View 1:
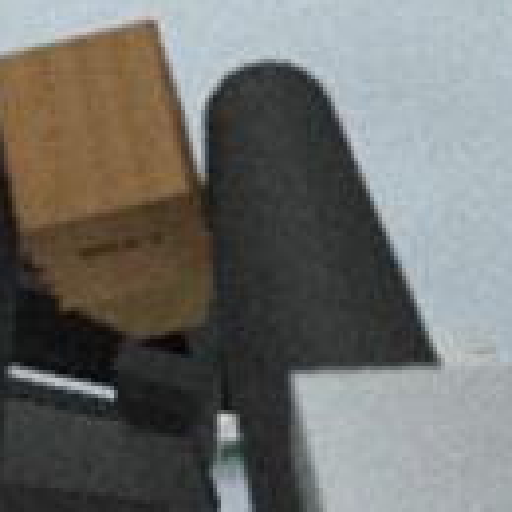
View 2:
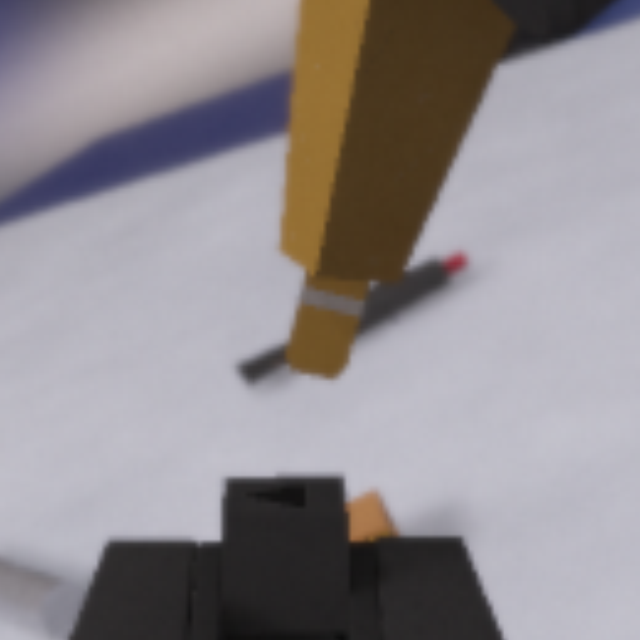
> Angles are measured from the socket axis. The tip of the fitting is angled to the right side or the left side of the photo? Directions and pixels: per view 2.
It is angled to the left side.
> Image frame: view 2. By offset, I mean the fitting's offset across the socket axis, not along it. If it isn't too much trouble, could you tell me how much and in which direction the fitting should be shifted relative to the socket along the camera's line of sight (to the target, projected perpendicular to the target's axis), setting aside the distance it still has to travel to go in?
1.1 mm toward the camera
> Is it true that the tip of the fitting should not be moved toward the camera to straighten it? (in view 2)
No
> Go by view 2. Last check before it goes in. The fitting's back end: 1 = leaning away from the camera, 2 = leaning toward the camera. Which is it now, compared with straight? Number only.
2
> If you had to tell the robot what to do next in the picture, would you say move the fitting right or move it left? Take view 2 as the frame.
I'd say move it left.
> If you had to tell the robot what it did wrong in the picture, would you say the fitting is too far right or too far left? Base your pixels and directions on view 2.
I'd say it's too far right.
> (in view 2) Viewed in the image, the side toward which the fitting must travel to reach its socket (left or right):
Left
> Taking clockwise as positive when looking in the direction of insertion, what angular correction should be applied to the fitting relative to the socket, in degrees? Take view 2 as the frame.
28°
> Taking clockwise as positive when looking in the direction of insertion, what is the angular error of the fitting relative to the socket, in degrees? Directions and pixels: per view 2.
-28°
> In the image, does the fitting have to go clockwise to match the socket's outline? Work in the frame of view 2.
Yes.
